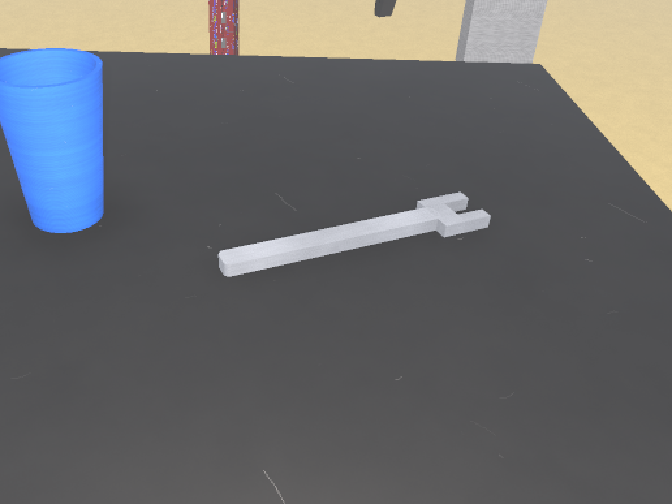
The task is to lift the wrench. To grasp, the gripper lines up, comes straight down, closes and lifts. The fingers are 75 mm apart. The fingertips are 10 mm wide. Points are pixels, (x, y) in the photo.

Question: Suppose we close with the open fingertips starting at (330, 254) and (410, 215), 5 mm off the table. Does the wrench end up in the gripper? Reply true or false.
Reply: false
